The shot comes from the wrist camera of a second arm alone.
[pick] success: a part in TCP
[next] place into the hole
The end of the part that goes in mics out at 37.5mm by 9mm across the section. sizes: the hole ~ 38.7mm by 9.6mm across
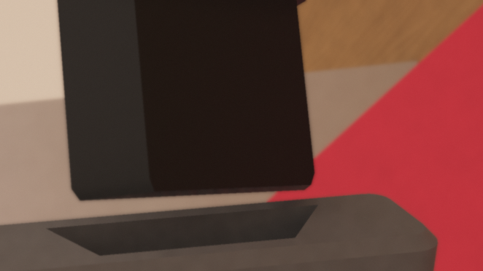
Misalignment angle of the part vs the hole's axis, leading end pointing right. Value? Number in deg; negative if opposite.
5
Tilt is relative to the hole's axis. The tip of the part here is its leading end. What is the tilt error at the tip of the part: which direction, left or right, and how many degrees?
Right, 5°
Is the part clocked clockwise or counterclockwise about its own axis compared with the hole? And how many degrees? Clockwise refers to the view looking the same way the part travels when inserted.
Counterclockwise, 21°
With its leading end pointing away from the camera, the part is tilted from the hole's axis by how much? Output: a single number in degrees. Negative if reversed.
-26
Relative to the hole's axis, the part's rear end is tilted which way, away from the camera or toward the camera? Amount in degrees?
Away, 26°
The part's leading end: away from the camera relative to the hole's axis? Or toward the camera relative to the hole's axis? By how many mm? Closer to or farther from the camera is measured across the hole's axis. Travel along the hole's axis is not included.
Away, 1.0 mm
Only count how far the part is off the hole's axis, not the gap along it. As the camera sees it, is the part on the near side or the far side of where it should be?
the far side
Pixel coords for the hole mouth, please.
(191, 230)
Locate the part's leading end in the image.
(219, 191)
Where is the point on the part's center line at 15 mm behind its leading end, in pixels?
(208, 79)
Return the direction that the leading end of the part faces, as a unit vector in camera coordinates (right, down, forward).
[0.08, 0.99, -0.08]
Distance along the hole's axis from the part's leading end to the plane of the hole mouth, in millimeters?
5.2 mm
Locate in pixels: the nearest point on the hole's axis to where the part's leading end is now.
(191, 194)
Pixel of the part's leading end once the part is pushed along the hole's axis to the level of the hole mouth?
(219, 227)
